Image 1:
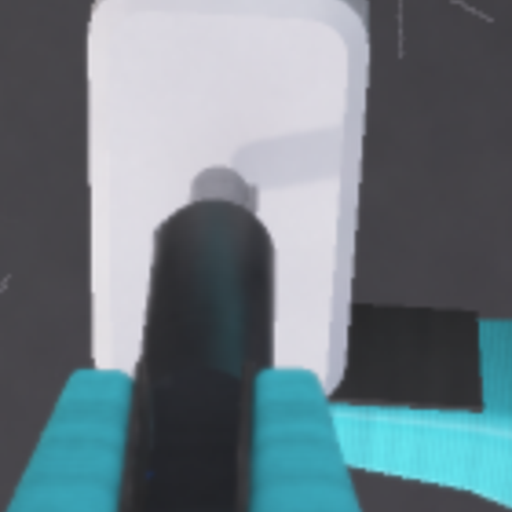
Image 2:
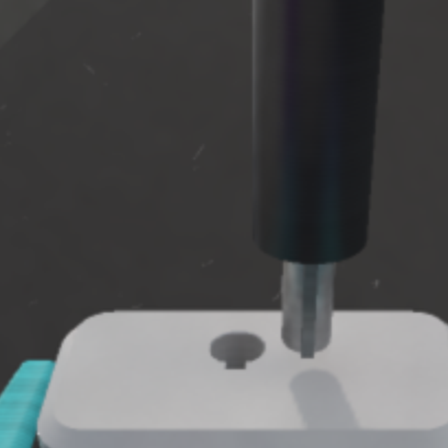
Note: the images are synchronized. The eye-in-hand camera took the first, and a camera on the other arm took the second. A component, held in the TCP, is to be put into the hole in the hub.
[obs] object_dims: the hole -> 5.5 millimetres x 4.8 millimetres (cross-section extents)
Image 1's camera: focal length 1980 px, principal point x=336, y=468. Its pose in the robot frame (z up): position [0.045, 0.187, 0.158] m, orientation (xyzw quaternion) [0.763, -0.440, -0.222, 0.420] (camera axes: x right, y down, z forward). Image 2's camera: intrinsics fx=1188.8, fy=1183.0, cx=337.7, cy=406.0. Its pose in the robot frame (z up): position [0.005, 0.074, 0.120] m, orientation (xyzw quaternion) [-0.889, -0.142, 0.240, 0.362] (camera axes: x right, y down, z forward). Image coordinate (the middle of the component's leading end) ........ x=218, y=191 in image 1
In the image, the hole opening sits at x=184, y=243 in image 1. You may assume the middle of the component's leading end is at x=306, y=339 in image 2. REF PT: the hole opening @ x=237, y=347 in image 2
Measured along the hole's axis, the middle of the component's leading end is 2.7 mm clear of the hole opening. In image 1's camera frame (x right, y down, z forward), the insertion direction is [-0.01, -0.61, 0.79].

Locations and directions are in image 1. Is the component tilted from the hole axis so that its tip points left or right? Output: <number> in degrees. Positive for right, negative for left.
0
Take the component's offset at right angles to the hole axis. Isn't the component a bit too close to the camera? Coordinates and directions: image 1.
Yes
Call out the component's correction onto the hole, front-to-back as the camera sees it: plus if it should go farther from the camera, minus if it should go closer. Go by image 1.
+6 mm
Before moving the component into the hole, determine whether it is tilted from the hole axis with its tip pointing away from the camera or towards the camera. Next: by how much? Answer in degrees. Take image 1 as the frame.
3° away
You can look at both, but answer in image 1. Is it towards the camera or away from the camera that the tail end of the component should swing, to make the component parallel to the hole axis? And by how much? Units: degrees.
3° away
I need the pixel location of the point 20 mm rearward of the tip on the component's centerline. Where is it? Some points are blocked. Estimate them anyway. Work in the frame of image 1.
x=209, y=332
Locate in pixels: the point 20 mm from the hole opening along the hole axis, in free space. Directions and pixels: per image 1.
x=169, y=396
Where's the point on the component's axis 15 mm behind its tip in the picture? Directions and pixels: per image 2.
x=312, y=183
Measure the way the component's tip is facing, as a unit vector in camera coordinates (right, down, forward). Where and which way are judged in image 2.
[-0.05, 0.78, 0.63]
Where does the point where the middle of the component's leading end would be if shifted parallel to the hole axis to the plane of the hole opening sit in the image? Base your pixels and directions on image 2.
x=306, y=364
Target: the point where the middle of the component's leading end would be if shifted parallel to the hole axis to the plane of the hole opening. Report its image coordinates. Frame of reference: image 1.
x=220, y=172
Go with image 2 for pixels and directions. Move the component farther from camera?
Yes
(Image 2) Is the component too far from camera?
No
